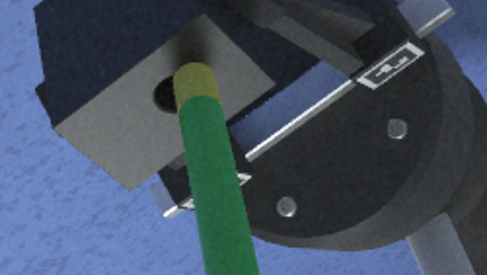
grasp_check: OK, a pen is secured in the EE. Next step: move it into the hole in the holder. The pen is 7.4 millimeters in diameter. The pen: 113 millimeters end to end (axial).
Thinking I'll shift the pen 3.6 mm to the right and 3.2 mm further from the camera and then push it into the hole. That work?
Not yet. That move goes the wrong way. Tilt the pen's tail end 4° to the right and 5° further from the camera, pivoting on its leading end. Shift the pen 3.6 mm to the left and 3.2 mm further from the camera. Then slide it straight in.

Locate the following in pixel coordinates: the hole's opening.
(177, 94)

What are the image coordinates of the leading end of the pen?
(193, 77)

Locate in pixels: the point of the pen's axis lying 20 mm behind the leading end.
(206, 144)

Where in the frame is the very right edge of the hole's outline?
(198, 87)

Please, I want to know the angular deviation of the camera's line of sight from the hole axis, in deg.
39

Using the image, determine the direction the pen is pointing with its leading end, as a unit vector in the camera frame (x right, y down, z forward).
[-0.09, -0.48, 0.87]

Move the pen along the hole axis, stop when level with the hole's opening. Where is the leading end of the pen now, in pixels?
(192, 74)

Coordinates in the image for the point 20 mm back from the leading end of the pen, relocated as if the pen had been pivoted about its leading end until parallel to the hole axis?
(217, 151)
